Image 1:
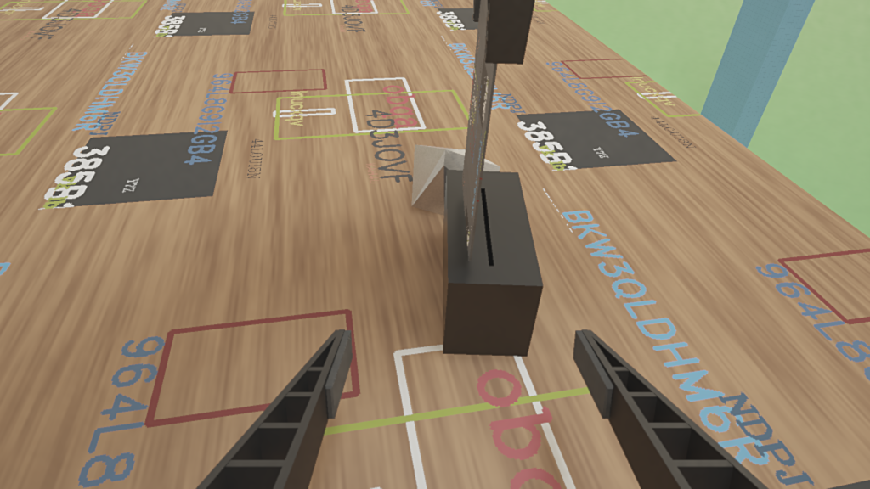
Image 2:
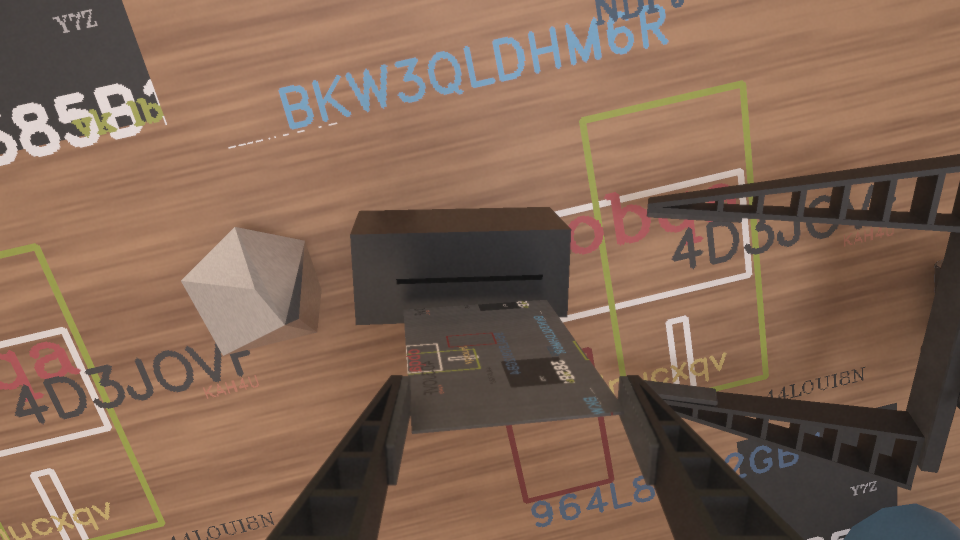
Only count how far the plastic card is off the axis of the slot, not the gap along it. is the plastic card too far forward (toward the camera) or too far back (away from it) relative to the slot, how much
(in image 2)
too far back, 9.3 mm

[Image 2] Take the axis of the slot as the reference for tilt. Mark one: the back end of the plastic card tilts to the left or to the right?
right

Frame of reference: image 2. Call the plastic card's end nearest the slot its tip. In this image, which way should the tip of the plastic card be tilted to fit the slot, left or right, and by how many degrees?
Right, 2 degrees
